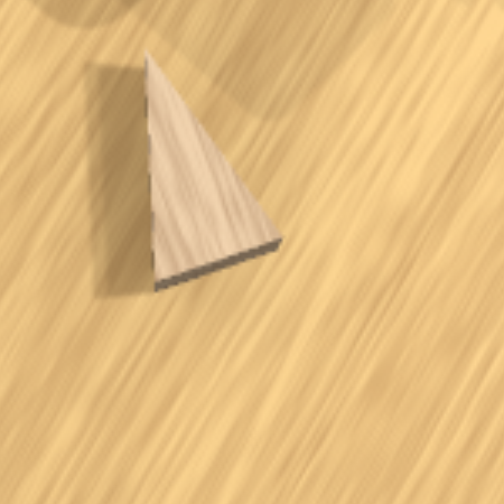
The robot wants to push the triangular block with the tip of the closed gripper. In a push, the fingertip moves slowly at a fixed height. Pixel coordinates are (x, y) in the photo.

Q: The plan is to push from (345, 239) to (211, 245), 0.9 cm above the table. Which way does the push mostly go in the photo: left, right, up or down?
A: left

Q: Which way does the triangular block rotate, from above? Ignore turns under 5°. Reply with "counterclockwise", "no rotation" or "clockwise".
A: clockwise
